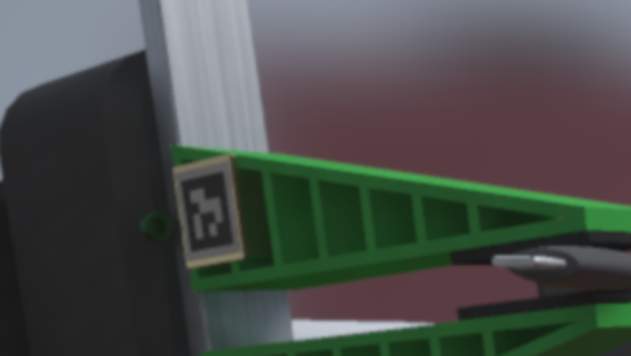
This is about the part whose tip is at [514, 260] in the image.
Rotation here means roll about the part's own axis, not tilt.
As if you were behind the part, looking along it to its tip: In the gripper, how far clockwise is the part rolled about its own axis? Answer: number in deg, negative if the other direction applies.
-6.1
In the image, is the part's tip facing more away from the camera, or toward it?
toward
